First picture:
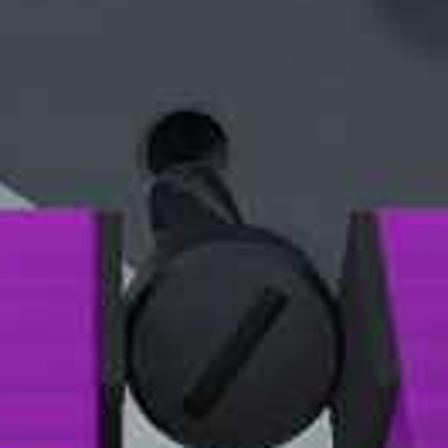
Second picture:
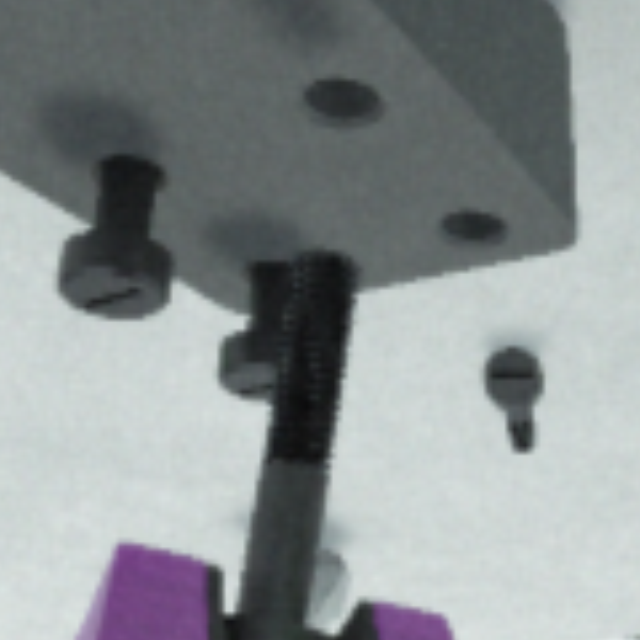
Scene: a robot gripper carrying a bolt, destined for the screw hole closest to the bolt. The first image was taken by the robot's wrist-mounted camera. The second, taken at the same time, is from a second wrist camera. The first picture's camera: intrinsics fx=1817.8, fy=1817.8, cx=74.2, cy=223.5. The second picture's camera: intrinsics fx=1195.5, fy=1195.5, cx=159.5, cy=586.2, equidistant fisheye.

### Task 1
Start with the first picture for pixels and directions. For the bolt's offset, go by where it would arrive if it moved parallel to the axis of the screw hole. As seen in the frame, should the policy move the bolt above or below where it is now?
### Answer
Below
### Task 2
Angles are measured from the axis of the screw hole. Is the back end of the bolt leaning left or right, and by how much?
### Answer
Right, 3.1°
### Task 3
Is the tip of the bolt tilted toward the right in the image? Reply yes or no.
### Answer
no
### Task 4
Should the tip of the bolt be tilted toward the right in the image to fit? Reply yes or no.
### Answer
yes
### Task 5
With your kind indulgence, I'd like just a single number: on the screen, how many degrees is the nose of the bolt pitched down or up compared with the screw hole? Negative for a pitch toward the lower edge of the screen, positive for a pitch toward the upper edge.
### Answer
-3.7°
